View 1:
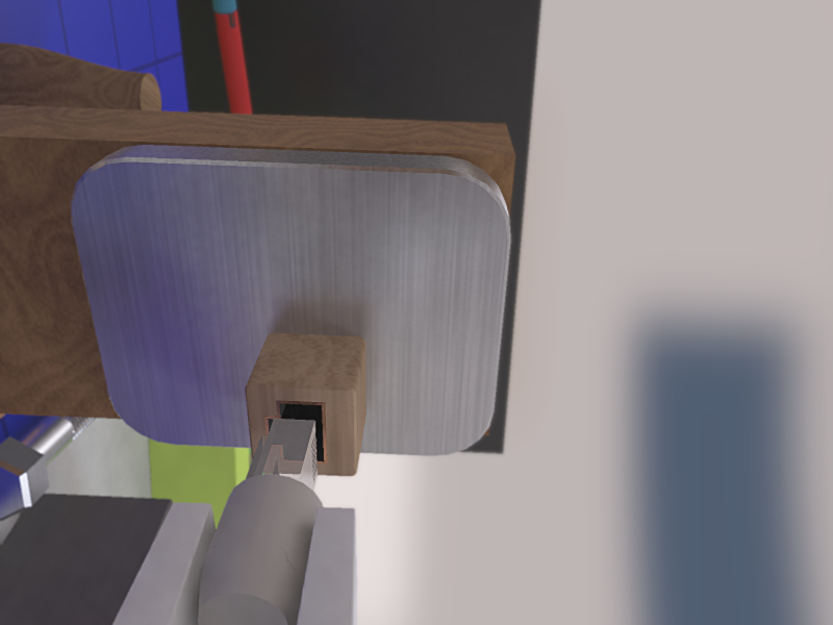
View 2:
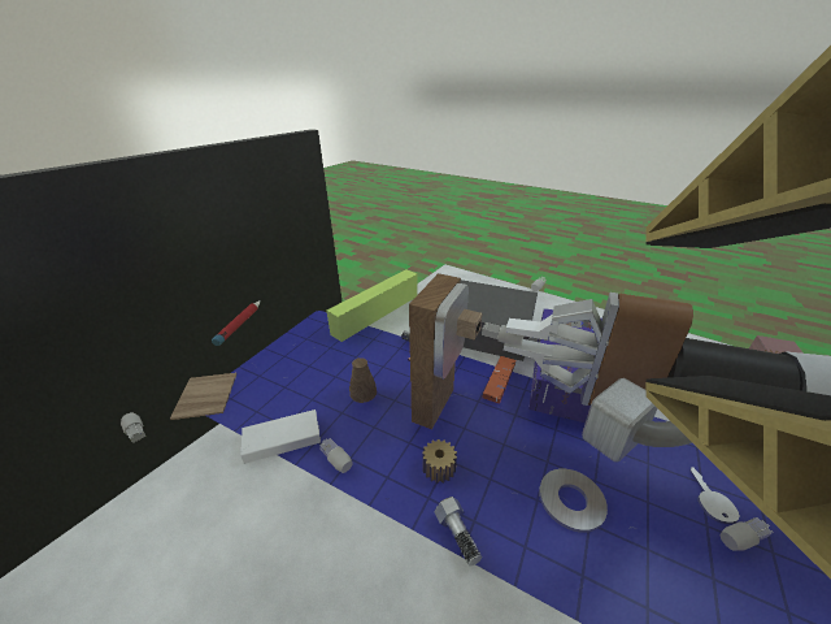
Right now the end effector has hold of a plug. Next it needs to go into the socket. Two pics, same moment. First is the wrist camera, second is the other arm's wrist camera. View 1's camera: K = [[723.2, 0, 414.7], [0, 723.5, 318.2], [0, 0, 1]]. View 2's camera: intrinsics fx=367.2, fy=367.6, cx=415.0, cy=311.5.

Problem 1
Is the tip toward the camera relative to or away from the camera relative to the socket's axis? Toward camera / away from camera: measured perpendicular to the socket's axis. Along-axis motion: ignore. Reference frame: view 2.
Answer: toward
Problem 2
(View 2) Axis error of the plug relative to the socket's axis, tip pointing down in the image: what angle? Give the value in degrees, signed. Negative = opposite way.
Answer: 0
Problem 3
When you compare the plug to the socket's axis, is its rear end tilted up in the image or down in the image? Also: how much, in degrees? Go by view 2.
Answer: 0°
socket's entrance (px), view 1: (302, 433)
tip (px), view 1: (296, 447)
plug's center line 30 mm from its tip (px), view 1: (252, 596)
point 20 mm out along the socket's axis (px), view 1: (278, 517)
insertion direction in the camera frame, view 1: [0.04, -0.48, 0.88]
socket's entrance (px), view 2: (478, 326)
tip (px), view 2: (483, 328)
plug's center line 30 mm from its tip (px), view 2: (517, 337)
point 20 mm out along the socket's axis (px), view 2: (500, 332)
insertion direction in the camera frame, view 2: [-0.90, -0.23, 0.37]
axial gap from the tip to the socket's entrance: 5.0 mm
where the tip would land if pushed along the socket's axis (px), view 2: (478, 327)
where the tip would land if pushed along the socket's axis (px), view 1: (301, 428)
